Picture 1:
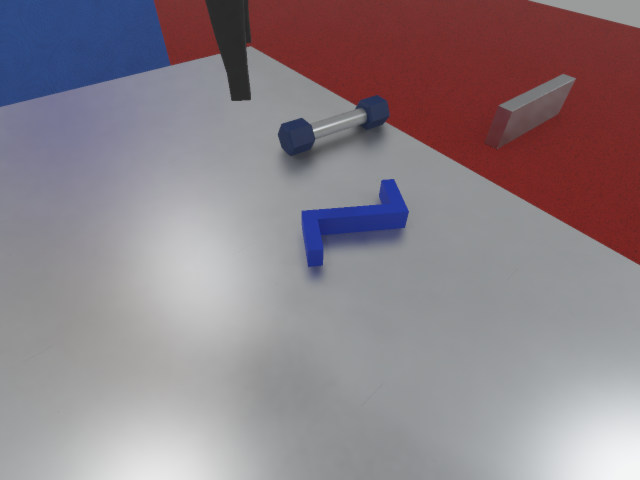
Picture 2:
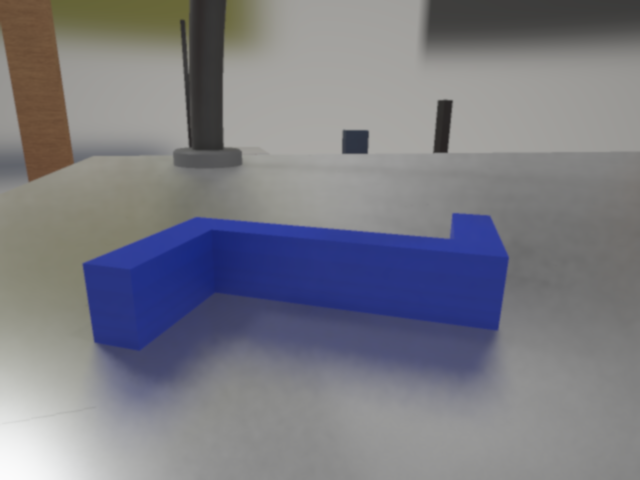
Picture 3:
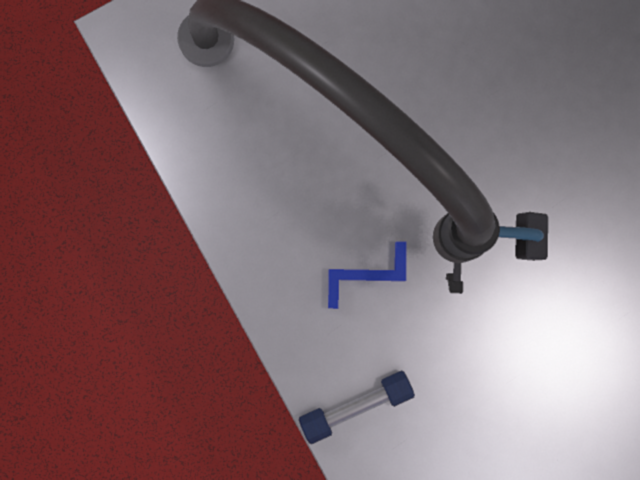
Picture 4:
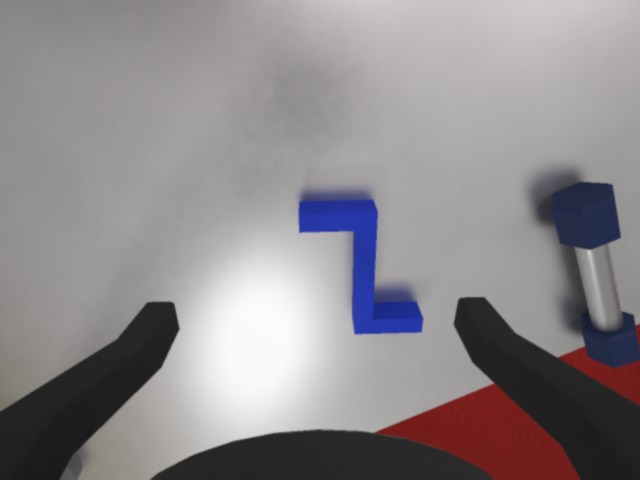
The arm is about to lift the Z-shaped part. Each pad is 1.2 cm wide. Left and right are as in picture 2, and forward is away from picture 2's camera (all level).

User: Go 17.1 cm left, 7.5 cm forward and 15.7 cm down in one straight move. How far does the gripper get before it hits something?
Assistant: All the way
